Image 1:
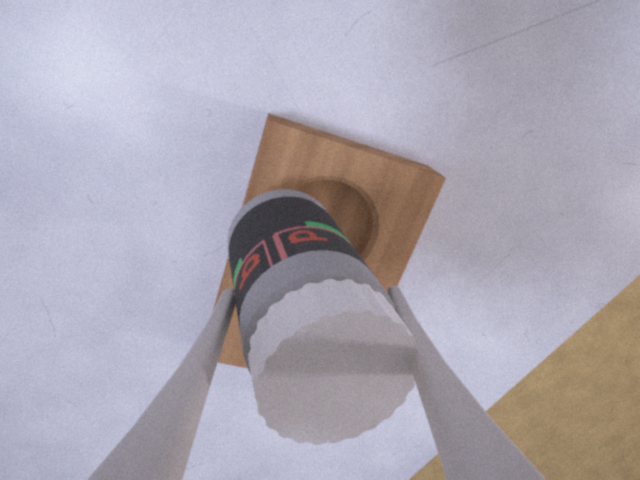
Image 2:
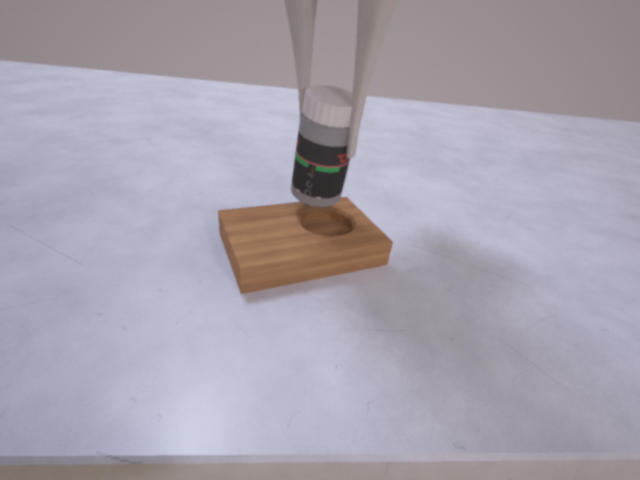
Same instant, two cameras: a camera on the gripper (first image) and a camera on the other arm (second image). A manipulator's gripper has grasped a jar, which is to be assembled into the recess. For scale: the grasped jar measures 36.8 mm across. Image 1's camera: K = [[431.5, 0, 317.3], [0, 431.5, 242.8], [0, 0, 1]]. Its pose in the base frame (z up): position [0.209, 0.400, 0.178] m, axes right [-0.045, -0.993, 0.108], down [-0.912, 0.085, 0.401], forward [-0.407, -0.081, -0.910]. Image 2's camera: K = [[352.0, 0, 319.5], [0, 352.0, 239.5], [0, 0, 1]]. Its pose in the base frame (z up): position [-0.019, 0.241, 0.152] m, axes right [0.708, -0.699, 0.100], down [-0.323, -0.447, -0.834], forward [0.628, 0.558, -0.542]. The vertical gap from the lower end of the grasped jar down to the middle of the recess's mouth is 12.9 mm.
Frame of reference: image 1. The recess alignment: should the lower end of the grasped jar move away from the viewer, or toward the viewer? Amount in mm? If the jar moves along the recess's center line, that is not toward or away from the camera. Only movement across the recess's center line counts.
Away, 5.6 mm

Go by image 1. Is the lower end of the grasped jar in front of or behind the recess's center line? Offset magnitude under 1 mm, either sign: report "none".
In front

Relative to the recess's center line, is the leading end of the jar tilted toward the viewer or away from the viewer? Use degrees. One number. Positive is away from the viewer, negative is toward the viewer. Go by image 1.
-4

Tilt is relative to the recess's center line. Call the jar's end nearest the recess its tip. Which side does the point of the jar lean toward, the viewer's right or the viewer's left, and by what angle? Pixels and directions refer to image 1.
The viewer's left, 8°
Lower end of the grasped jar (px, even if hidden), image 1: [280, 238]
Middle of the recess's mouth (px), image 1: [325, 229]
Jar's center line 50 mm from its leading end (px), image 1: [316, 323]
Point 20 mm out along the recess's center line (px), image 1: [332, 251]
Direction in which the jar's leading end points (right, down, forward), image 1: [-0.25, -0.43, 0.87]
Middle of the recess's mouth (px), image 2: [326, 220]
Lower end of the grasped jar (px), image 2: [315, 193]
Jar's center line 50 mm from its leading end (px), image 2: [327, 128]
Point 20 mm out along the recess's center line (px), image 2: [330, 195]
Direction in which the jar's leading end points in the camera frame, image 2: [-0.16, 0.75, 0.64]
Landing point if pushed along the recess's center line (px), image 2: [314, 209]
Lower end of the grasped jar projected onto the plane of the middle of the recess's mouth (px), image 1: [279, 224]

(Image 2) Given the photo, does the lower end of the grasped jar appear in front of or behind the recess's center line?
Behind

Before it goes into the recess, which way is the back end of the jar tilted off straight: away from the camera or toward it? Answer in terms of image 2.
The back end is tilted 7° toward the camera.

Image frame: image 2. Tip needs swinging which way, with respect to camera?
Toward the camera.
